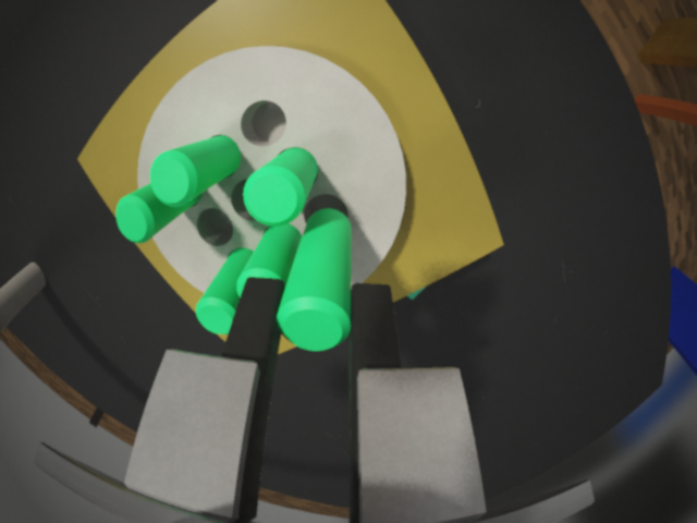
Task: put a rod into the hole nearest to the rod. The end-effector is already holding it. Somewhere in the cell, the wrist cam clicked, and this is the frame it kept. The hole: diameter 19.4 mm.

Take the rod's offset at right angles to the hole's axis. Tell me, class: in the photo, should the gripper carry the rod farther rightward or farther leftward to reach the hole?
It should carry it farther leftward.

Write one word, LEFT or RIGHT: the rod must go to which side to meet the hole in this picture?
LEFT

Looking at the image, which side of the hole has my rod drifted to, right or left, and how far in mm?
Right, 1.9 mm

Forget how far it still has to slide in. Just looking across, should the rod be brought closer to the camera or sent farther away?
closer

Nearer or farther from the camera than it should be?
farther

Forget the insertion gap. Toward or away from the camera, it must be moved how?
Toward the camera

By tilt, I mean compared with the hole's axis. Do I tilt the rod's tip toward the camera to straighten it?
No.

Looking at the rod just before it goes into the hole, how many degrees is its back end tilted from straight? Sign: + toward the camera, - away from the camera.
-3°

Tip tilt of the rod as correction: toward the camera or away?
As correction, the tip should be tilted 3° away from the camera.
